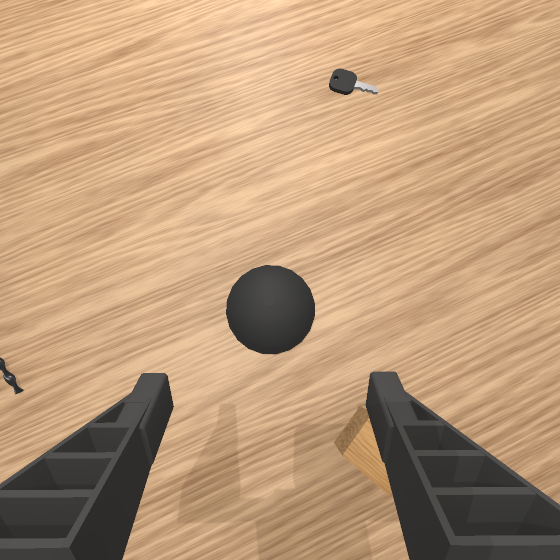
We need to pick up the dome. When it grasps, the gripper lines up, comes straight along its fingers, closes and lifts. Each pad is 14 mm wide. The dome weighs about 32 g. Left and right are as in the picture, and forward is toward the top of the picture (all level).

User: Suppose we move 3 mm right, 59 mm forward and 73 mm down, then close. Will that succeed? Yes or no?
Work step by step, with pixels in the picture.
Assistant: Open fingertips: (221, 279) and (336, 279)
Their height above the table: 23 mm
Way in: clear.
The fingers overlap it by 14 mm from their tips.
They meet a corner or a slope.
That's too steep for friction to hold.
Answer: No

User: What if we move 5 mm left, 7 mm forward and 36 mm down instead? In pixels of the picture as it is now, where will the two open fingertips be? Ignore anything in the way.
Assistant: (185, 368) and (335, 367)

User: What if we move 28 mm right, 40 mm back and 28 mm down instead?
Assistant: (253, 488) and (425, 487)

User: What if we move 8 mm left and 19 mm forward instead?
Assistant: (152, 338) and (341, 336)

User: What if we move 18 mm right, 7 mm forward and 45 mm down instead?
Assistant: (238, 368) and (380, 367)
